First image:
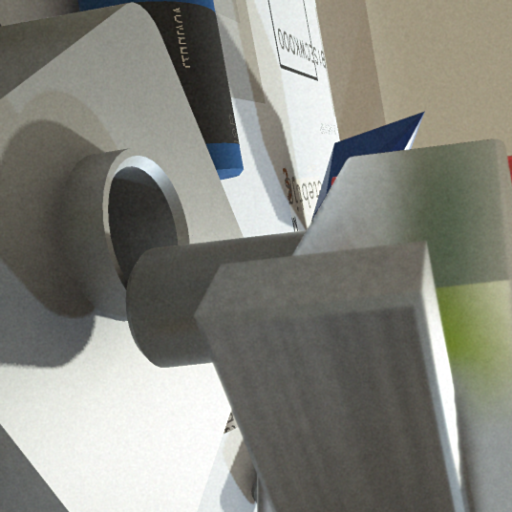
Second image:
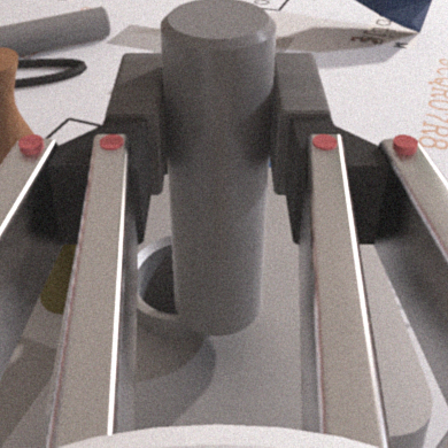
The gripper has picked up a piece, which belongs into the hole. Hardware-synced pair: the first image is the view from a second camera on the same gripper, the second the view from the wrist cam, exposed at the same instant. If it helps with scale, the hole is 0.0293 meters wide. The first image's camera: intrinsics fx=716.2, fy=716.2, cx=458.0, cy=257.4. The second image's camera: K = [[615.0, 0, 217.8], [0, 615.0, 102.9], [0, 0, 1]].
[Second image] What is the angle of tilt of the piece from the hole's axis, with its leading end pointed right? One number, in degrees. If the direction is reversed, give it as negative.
-2.1
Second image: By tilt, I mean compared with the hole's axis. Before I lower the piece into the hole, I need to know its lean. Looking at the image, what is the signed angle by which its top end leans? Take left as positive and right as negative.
-2.1°
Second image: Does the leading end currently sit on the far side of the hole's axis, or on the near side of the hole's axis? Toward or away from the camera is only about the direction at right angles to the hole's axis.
near side
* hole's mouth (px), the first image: (153, 231)
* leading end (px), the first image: (153, 308)
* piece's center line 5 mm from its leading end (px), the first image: (176, 305)
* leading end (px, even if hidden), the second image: (218, 303)
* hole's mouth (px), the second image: (181, 271)
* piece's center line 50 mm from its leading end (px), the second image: (218, 166)
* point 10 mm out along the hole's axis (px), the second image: (179, 248)
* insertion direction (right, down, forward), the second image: [0.04, 0.85, 0.52]
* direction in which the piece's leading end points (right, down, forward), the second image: [0.00, 0.85, 0.52]
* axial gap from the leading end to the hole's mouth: 0.5 mm
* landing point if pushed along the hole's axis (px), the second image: (218, 304)
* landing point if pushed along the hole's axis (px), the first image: (151, 308)
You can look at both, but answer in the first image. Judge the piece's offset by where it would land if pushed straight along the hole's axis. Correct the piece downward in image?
No
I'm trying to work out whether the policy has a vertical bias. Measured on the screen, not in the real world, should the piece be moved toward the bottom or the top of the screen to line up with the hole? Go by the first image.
Top
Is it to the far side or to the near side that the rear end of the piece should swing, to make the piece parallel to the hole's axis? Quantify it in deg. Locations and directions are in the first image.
near side, 1.1 deg
